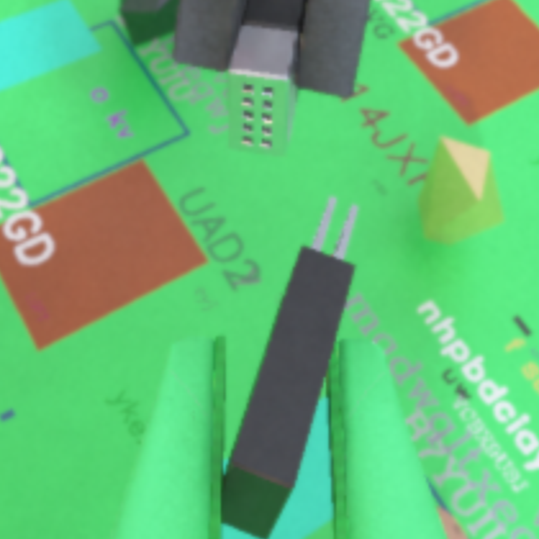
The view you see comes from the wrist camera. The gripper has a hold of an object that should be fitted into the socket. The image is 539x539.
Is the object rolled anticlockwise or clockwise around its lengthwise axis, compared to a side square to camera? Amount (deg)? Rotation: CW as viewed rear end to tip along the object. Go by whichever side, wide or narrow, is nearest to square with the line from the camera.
Clockwise, 3 degrees
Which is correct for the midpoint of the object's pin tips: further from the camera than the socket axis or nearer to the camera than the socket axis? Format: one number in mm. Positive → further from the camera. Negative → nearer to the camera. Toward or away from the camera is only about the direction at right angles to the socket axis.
-7.7
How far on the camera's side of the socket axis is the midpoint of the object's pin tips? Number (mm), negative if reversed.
7.7
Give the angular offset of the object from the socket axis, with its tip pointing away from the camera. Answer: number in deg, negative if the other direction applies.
-3
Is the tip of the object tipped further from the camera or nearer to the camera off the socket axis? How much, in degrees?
Nearer, 3 degrees
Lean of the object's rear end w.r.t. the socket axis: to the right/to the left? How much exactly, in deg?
Left, 7 degrees
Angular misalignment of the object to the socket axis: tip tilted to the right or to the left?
Right
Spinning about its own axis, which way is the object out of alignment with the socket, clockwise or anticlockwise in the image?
It's out clockwise.
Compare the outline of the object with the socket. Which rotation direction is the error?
Clockwise
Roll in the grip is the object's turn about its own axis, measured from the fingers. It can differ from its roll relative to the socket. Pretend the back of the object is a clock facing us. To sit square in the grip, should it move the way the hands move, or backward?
It should move backward, 10°.
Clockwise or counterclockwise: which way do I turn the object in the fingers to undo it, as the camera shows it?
counterclockwise
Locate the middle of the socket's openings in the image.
[257, 116]
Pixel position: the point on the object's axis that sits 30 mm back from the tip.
[255, 486]
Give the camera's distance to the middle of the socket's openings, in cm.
15.4 cm
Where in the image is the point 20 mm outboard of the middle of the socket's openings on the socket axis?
[227, 239]
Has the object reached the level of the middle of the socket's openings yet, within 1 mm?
No
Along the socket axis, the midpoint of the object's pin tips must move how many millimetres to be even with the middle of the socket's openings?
20.8 mm
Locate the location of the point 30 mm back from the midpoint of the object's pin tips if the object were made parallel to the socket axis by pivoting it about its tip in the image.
[294, 490]
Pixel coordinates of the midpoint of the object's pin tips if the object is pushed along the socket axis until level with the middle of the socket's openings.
[353, 95]
